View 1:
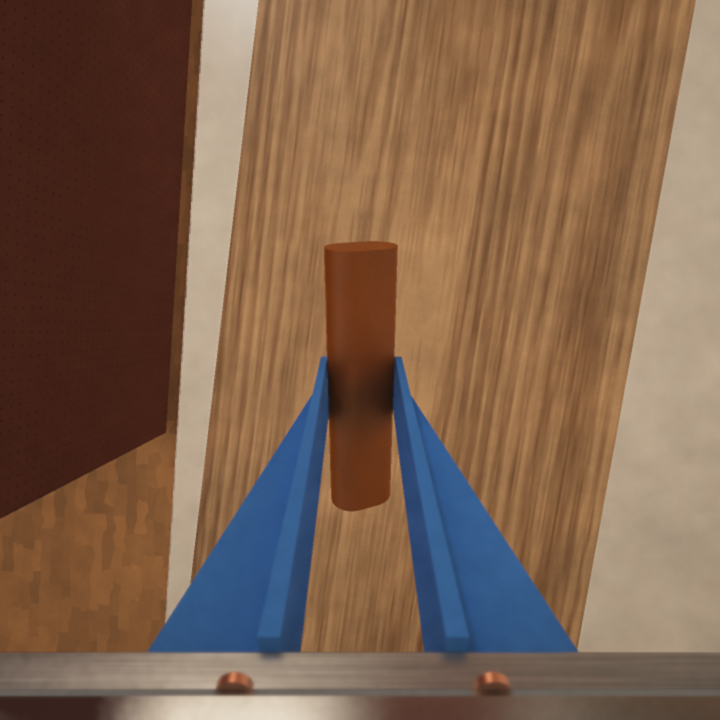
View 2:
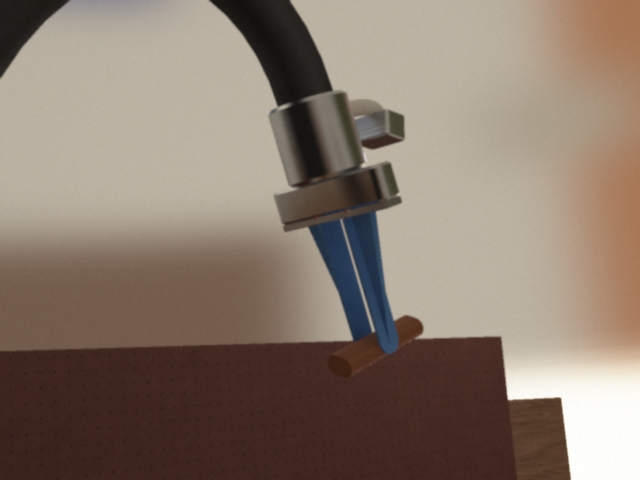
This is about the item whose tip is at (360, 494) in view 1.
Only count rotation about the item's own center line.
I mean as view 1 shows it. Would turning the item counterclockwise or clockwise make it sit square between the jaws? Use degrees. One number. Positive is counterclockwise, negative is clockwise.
-22

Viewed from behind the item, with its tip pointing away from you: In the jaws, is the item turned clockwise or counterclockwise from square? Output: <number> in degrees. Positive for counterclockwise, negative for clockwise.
+22

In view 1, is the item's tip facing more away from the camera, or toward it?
away
